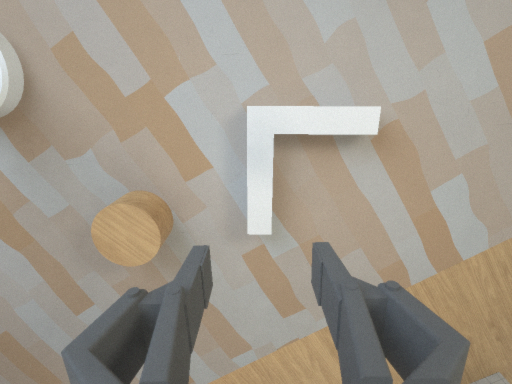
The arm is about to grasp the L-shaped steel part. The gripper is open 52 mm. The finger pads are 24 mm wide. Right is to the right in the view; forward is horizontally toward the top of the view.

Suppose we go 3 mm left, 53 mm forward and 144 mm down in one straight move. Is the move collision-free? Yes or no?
No
